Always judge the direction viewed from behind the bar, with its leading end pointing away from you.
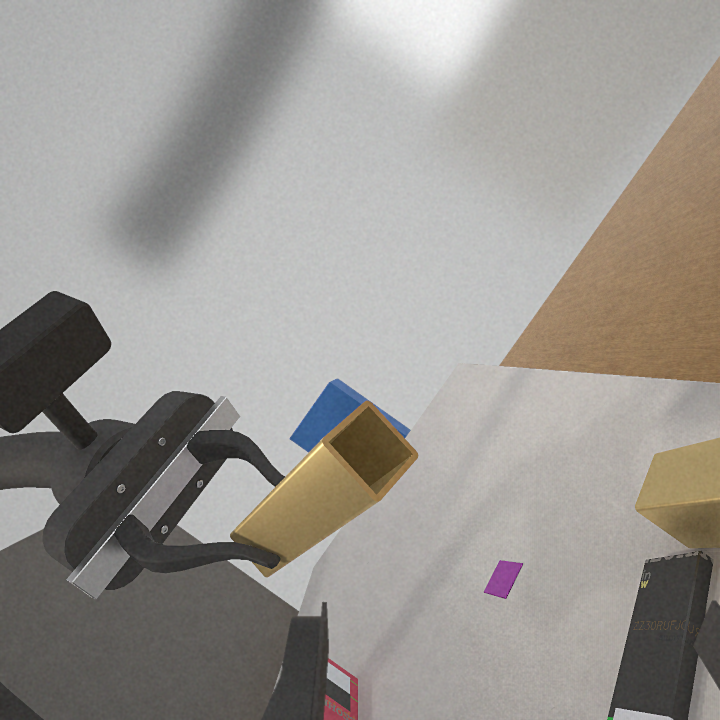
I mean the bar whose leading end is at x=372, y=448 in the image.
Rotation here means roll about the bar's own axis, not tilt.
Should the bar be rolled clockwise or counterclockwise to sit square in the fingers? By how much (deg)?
clockwise, 14.5°
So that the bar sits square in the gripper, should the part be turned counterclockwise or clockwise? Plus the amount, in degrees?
clockwise, 14.5°
